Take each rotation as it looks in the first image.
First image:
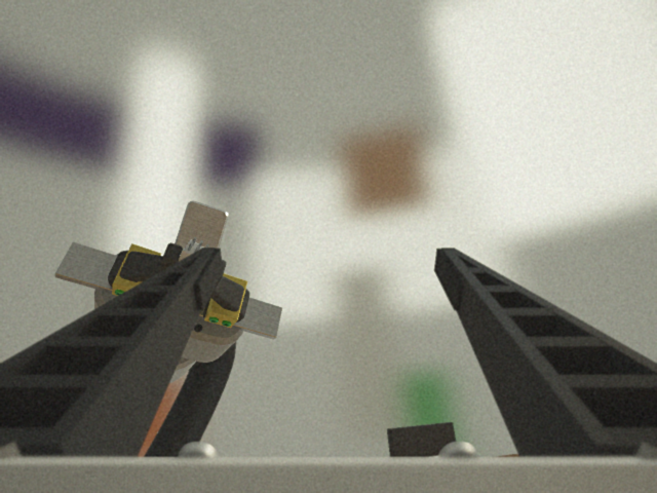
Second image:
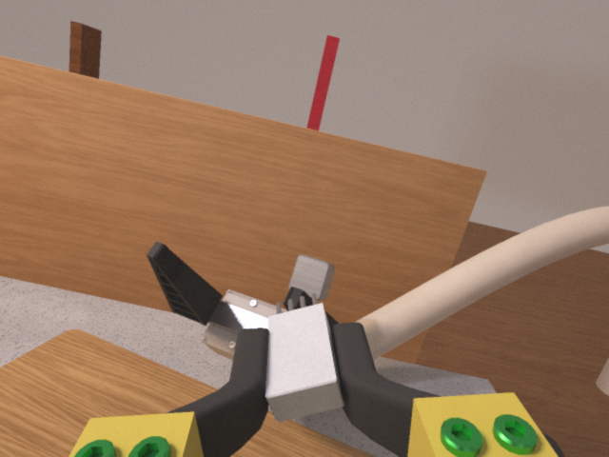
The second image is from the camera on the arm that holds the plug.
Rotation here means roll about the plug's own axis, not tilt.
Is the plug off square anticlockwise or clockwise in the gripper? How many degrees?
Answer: 12 degrees clockwise
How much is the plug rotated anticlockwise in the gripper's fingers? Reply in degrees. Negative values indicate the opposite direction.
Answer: -12
